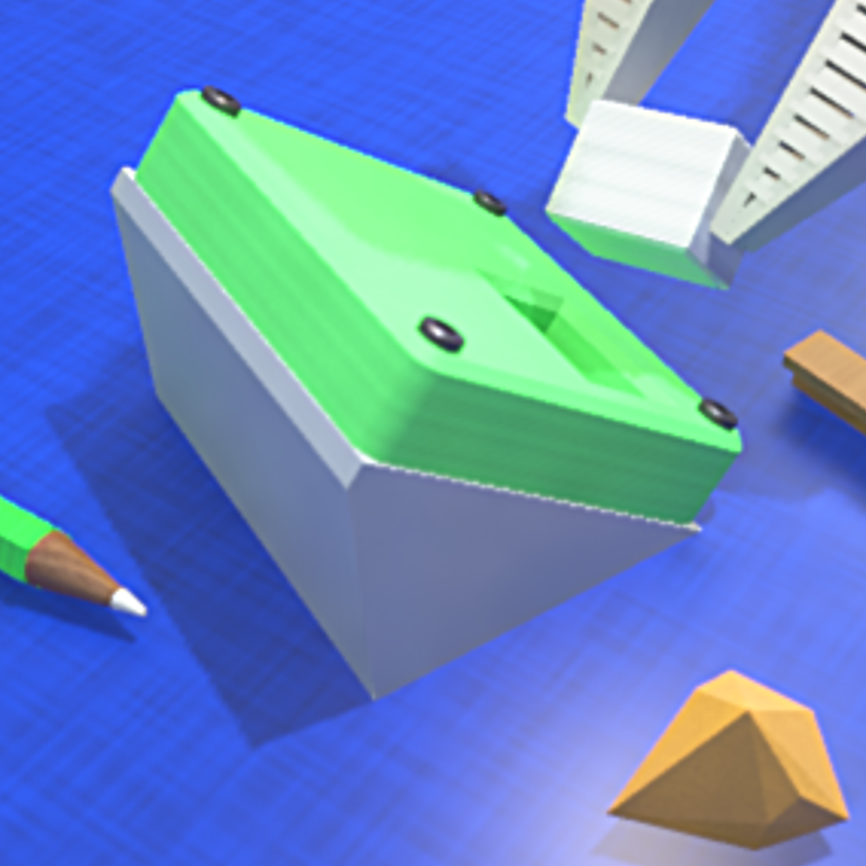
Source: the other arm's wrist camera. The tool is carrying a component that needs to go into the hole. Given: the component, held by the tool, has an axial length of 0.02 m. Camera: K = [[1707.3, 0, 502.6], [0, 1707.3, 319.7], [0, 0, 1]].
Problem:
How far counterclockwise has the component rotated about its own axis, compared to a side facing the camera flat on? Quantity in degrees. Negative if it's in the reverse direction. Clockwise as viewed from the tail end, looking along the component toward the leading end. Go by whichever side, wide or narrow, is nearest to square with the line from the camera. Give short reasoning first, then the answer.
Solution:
Across its leading end, its midline runs from (571, 236) to (702, 272)
Square to the camera, that would run from (562, 223) to (708, 284)
So it's rolled about 32° clockwise
Answer: -32
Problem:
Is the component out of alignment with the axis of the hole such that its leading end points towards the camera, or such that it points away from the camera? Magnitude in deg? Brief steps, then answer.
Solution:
If it were straight, the component would be seen about 80° from end-on
It's seen about 102° from end-on
Its tail end leans 102 - 80 = 22° away from the camera, so its leading end points towards the camera
Answer: Towards, 22°
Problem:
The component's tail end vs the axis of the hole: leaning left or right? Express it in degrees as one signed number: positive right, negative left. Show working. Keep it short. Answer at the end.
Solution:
Leading end at (635, 254)
20 mm back along its center line: (684, 137)
If it were straight, that would be at (706, 144)
The difference has a component of 22.3 px left
At about 6.55 px/mm, that's 22.3 / 6.55 = 3.4 mm
Its tail end leans asin(3.4 / 20) = 10° that way, so its leading end points right
Answer: -10
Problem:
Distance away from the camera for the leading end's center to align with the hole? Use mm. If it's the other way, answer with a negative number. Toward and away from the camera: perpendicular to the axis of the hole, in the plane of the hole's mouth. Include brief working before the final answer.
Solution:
Leading end at (635, 254), hole at (576, 337)
Gap along the axis ≈ 14.2 mm
Pushed straight in, it lands at (586, 330)
Its miss has a component of 11.5 px away from the camera
Scale that way ≈ 1.5 px/mm
Offset = 11.5 / 1.5 = 7.7 mm
Answer: -7.7
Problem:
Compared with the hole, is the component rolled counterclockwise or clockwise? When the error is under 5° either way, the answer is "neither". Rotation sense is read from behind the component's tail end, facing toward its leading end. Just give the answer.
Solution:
Counterclockwise
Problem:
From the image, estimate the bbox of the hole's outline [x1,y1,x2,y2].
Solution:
[487, 276, 667, 399]
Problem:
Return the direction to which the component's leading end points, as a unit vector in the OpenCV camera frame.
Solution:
[-0.39, 0.91, -0.15]
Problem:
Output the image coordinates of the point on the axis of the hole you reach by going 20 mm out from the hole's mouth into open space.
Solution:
(648, 227)
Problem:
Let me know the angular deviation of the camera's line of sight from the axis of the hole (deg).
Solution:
77°
